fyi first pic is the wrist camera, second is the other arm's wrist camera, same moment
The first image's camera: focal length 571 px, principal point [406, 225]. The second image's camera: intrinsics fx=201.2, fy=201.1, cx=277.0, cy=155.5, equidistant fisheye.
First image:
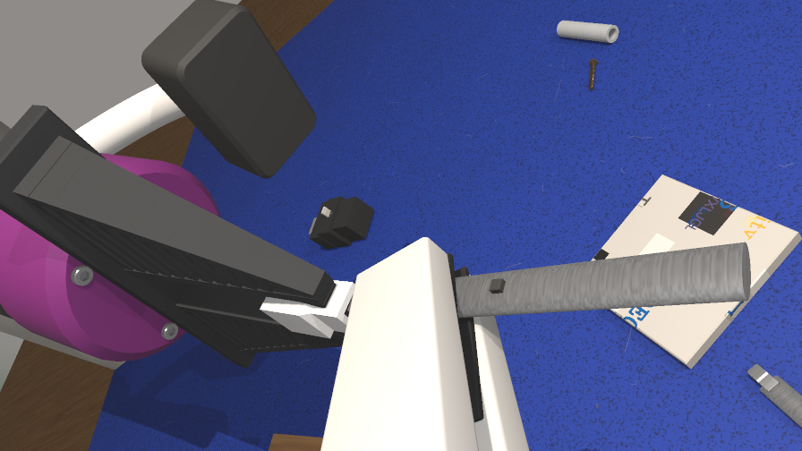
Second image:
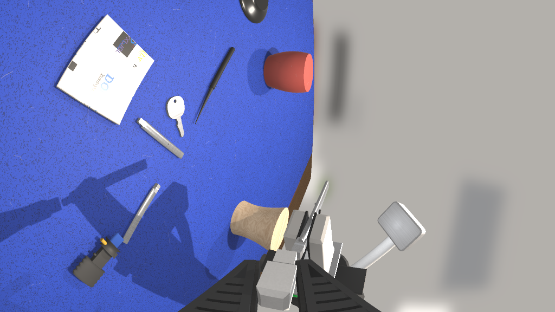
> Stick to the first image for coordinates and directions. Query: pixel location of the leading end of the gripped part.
[356, 306]
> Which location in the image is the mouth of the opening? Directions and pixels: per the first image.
[356, 308]
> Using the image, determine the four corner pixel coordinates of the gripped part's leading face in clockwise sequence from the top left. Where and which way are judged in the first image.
[353, 293], [366, 302], [360, 319], [347, 310]
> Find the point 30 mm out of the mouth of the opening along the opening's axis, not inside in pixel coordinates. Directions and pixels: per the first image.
[471, 324]
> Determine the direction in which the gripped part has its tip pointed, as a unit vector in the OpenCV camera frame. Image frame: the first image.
[-0.71, 0.16, 0.69]
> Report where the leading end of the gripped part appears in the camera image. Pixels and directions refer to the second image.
[295, 254]
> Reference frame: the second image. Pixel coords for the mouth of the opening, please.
[286, 257]
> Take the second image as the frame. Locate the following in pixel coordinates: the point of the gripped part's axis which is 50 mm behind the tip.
[320, 201]
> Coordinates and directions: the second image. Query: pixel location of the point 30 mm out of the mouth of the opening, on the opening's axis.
[297, 222]
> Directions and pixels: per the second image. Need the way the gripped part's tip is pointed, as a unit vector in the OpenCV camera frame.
[-0.39, 0.30, -0.87]
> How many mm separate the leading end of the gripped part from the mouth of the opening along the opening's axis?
3 mm
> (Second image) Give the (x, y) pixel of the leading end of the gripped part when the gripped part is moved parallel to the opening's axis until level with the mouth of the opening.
[294, 259]
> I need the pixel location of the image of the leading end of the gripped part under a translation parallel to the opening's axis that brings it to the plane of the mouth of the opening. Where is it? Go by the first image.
[345, 304]
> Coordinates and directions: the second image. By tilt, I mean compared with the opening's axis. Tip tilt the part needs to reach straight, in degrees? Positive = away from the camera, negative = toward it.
-6°
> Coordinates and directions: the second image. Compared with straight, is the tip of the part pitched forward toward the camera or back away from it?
The tip is pitched back away from the camera.
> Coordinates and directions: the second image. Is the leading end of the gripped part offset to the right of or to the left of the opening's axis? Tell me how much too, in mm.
Right, 3 mm
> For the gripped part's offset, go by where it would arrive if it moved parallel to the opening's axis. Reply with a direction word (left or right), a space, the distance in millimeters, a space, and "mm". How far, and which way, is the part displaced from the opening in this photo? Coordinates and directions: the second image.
right 3 mm
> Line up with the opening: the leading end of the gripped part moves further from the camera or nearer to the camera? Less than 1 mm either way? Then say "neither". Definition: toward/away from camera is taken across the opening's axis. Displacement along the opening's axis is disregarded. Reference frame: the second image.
neither
